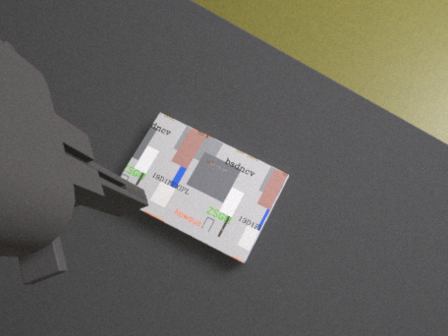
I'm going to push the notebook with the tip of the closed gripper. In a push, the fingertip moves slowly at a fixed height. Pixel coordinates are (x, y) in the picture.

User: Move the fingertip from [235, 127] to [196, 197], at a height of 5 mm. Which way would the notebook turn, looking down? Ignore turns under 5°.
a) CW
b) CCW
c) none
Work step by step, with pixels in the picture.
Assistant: In the picture, it goes mostly down.
The center of mass is at [201, 185].
The push's line passes through the center of mass.
Pushing down, through the center of mass, slides it with almost no turn.
Answer: c
